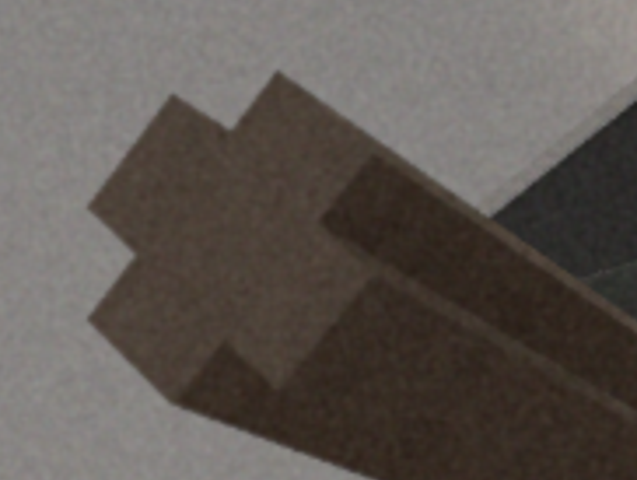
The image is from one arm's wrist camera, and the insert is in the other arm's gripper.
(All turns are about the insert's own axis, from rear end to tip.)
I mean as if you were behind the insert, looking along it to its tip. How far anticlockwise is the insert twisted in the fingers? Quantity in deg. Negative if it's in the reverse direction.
-14
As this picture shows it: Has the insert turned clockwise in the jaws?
no
